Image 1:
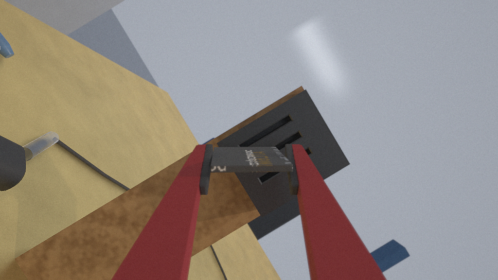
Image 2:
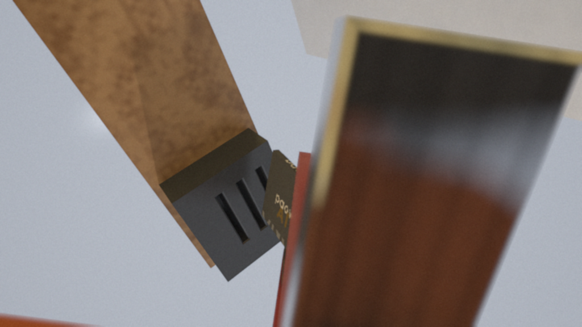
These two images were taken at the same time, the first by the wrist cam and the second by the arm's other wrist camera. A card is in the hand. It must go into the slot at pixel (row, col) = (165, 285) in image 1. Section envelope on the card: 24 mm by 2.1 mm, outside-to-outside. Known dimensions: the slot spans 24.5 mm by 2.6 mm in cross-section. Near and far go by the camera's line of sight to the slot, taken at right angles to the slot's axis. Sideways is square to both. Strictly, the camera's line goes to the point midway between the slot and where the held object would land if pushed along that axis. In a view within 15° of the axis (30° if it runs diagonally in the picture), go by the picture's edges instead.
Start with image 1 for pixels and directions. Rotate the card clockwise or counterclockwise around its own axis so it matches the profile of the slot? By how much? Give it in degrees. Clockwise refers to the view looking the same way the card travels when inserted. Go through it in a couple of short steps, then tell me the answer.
Across its leading end, its midline runs from (214, 149) to (275, 149)
Matched to the slot, that would run from (218, 165) to (271, 133)
So it's rolled about 31° clockwise
Final answer: 31 degrees counterclockwise
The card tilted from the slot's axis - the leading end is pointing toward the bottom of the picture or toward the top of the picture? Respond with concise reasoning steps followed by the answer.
Leading end at (244, 149)
30 mm back along its center line: (251, 167)
If it were straight, that would be at (245, 155)
The difference has a component of 11.5 px toward the bottom of the picture
At about 3.35 px/mm, that's 11.5 / 3.35 = 3.4 mm
Its back end leans asin(3.4 / 30) = 7° that way, so its leading end points toward the top of the picture
Final answer: Up
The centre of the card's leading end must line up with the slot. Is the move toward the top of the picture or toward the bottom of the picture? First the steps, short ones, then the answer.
Leading end at (244, 149), slot at (285, 165)
Gap along the axis ≈ 8.0 mm
Pushed straight in, it lands at (244, 148)
Its miss has a component of 17.5 px toward the top of the picture
Scale that way ≈ 2.38 px/mm
Offset = 17.5 / 2.38 = 7.4 mm
Final answer: Down
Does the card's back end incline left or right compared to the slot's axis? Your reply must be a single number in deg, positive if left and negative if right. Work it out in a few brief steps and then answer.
Leading end at (244, 149)
30 mm back along its center line: (251, 167)
If it were straight, that would be at (245, 155)
The difference has a component of 6.0 px right
At about 3.36 px/mm, that's 6.0 / 3.36 = 1.8 mm
Its back end leans asin(1.8 / 30) = 3° that way, so its leading end points left
Final answer: -3
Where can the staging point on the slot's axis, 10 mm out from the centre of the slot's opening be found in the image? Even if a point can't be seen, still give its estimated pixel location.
(288, 168)
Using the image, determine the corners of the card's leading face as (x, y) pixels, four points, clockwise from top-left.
(214, 147), (275, 146), (275, 151), (214, 152)
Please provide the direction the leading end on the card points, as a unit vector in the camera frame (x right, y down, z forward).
[-0.08, -0.15, 0.99]
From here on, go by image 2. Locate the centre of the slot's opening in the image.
(233, 219)
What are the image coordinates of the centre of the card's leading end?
(269, 182)
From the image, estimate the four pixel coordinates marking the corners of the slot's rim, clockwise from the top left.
(216, 197), (222, 193), (249, 238), (243, 243)
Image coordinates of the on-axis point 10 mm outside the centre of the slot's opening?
(246, 234)
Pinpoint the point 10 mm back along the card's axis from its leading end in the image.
(282, 198)
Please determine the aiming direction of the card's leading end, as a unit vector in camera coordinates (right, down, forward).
[-0.45, -0.44, 0.78]
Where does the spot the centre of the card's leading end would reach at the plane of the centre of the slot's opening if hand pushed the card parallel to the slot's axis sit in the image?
(257, 173)
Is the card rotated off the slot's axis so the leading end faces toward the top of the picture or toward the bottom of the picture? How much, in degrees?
7 degrees up
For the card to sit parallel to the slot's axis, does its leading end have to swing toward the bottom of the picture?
Yes
